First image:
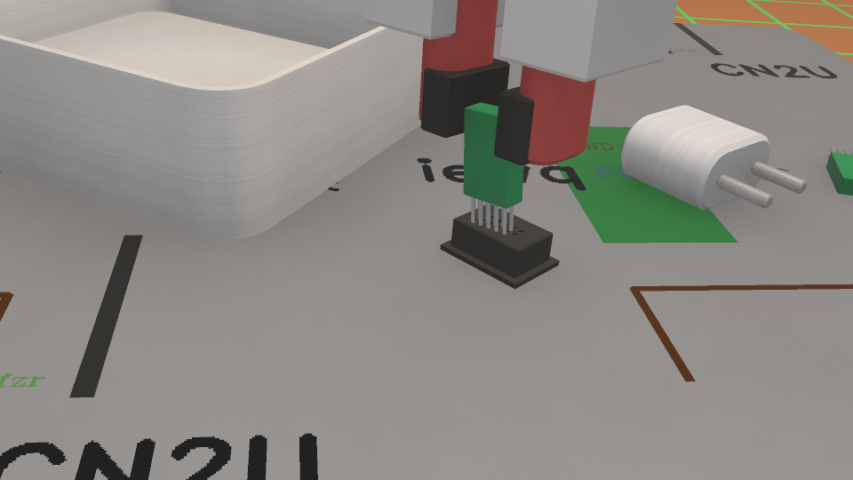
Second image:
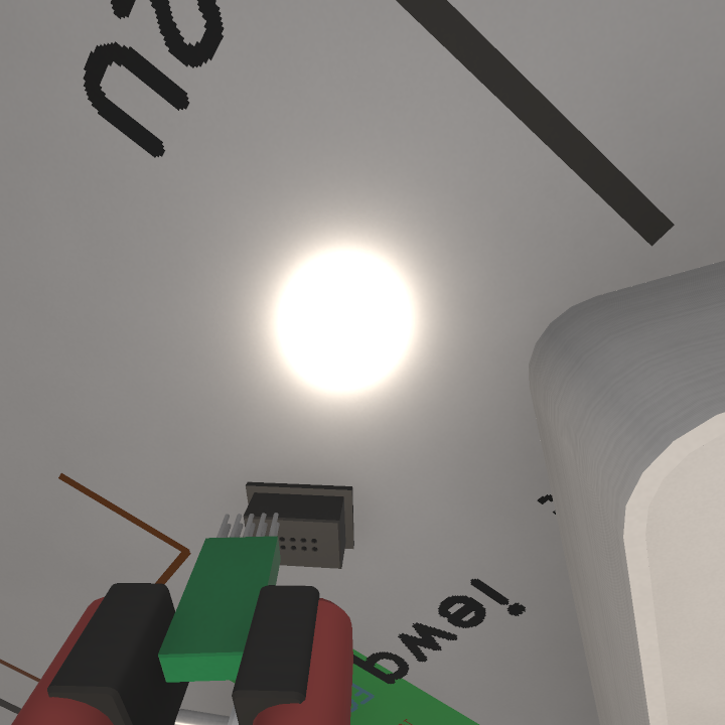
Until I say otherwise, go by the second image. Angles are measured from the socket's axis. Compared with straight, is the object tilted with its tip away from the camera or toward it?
It's tilted with its tip away from the camera.
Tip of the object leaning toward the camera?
No
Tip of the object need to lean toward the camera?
Yes
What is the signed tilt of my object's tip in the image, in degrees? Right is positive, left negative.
-6°
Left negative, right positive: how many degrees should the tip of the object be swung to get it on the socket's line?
6°
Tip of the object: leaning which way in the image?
Left
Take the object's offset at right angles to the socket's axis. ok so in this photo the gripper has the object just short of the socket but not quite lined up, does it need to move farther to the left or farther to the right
farther to the right
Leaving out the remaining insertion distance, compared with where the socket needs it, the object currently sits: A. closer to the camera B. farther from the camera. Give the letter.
A
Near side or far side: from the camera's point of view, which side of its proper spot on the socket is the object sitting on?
Near side
